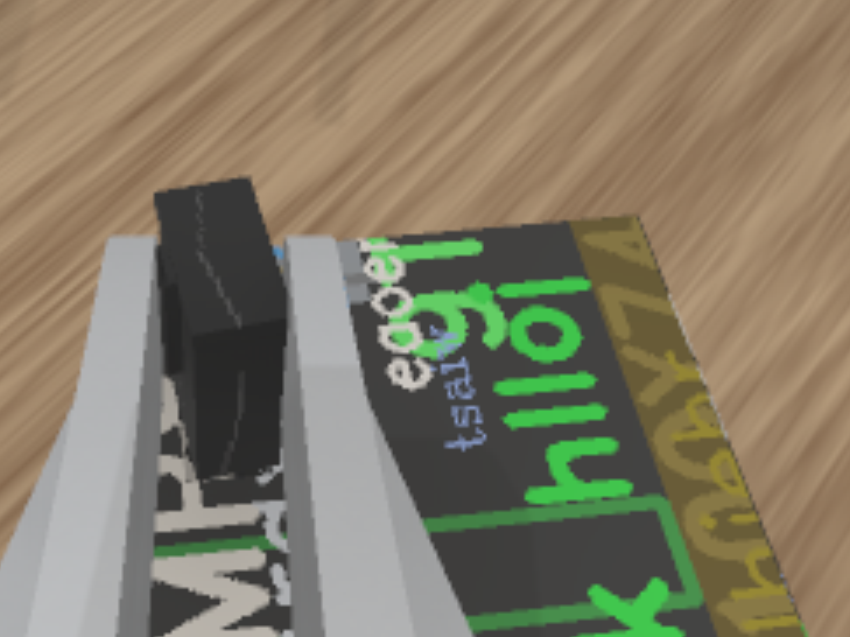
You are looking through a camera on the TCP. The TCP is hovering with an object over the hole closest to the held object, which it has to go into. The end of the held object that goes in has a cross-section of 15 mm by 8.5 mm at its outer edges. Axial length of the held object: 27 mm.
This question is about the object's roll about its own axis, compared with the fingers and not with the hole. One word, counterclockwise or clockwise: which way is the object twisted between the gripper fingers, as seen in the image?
counterclockwise
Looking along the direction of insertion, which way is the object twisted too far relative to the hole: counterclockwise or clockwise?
counterclockwise
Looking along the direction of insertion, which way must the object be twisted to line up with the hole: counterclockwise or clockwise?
clockwise
